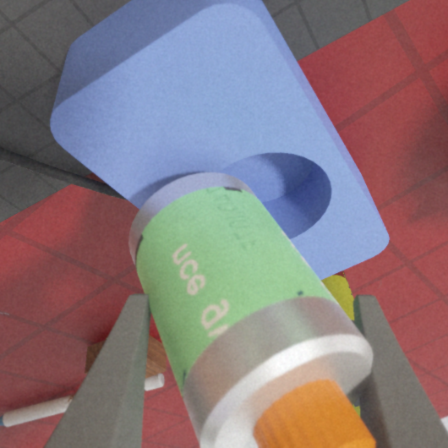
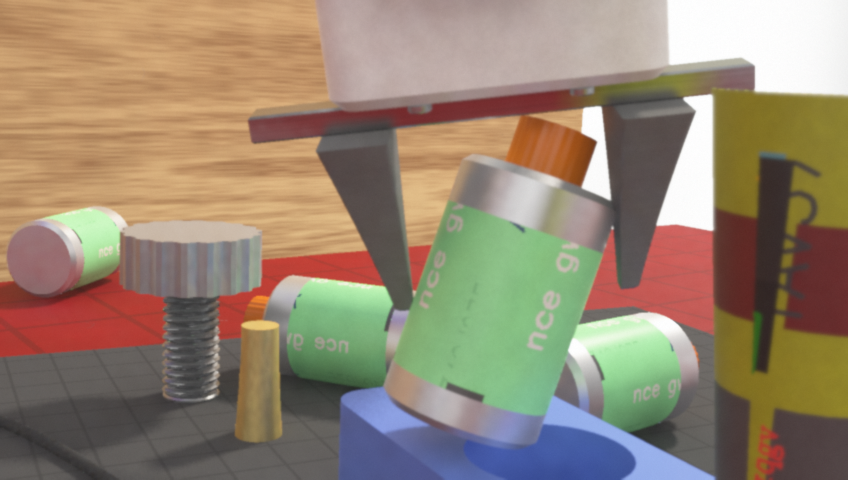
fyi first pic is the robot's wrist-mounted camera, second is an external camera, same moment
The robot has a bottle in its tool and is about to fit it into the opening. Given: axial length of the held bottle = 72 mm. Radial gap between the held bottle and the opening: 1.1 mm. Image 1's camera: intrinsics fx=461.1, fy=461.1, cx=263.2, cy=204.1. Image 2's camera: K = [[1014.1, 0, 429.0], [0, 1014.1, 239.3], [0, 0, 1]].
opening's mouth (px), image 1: (266, 203)
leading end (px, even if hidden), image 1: (194, 225)
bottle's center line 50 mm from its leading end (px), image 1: (274, 370)
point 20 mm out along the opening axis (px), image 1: (279, 256)
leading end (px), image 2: (457, 419)
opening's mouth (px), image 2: (549, 453)
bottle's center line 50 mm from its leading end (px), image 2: (528, 217)
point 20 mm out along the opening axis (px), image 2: (554, 370)
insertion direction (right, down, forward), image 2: [-0.04, 0.99, 0.17]
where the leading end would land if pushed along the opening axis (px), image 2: (455, 446)
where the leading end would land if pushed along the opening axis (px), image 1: (193, 209)
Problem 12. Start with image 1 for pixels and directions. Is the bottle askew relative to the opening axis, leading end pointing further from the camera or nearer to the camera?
further
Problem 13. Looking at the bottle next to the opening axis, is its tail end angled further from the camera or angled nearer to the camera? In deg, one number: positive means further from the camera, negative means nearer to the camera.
-6
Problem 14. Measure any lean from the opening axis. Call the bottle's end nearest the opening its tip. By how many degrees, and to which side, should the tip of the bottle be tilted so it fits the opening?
17° to the right
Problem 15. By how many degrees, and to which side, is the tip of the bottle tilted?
17° to the left
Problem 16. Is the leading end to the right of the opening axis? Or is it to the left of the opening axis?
left
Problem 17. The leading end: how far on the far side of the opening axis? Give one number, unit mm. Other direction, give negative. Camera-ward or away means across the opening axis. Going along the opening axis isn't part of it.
-2.6
